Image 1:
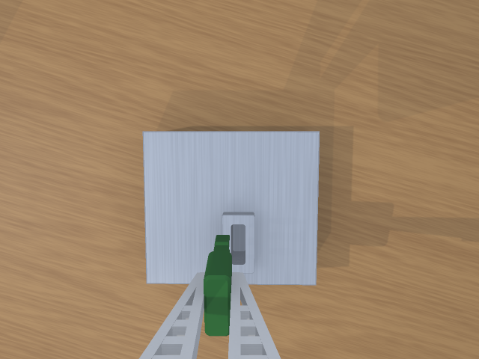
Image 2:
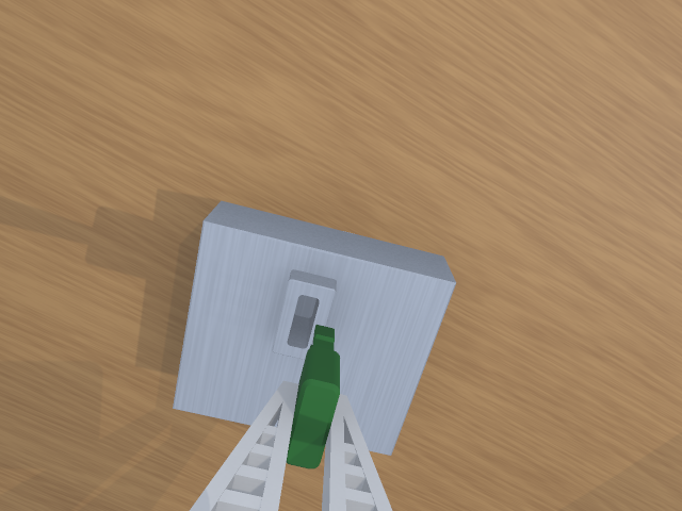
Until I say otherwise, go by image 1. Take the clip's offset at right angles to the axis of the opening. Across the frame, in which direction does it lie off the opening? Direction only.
left

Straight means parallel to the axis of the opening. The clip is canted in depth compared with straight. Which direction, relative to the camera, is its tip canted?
Toward the camera

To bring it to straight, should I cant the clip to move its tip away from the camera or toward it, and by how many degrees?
Tip away from the camera, 8°

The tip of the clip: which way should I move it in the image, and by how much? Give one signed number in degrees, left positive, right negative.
-2°

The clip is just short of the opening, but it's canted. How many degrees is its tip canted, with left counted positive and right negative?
+2°
